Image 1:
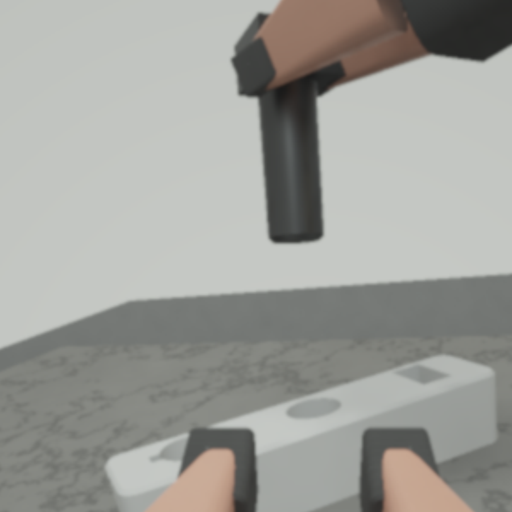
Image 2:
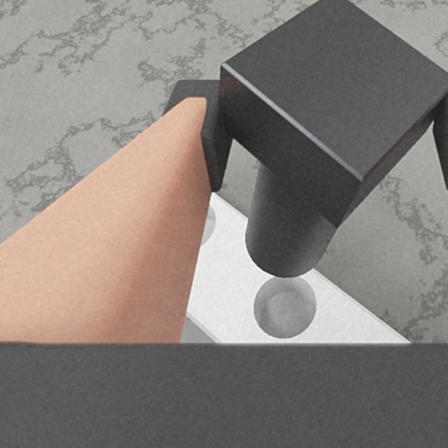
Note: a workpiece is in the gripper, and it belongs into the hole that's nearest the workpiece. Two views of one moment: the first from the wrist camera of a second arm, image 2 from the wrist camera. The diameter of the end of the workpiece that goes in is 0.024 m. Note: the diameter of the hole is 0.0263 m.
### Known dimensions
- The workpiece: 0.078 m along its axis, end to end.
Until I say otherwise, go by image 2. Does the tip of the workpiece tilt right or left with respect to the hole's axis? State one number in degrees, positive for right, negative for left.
-12.2
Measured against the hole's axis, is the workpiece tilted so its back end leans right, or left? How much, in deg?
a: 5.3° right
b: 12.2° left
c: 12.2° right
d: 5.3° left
c
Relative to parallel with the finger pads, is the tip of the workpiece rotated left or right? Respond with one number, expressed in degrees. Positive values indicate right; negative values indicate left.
-12.6
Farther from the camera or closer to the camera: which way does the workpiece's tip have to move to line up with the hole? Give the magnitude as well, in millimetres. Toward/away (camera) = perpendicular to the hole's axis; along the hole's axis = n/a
Farther, 3.5 mm
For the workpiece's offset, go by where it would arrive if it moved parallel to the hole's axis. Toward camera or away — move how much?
3.5 mm away from the camera.
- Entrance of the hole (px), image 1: [313, 408]
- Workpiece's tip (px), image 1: [296, 241]
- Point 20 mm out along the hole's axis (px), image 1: [306, 366]
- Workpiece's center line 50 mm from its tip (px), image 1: [288, 110]
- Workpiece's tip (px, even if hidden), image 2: [284, 240]
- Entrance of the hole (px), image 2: [285, 305]
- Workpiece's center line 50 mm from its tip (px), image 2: [317, 152]
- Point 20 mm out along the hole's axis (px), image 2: [281, 289]
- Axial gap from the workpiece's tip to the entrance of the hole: 73.1 mm
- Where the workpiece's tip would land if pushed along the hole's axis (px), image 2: [298, 310]
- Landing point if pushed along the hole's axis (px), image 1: [322, 403]
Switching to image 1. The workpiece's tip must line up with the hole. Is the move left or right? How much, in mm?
Left, 4.6 mm
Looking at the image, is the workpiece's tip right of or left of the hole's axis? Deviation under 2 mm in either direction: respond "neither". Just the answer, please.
Right
